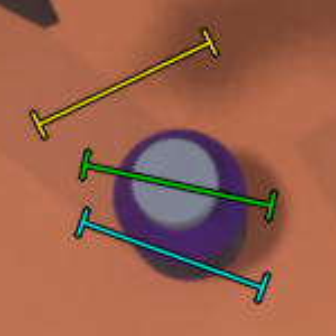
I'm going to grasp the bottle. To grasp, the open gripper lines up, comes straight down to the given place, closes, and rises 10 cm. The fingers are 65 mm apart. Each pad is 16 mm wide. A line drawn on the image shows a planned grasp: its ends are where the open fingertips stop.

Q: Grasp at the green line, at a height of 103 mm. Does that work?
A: Yes.
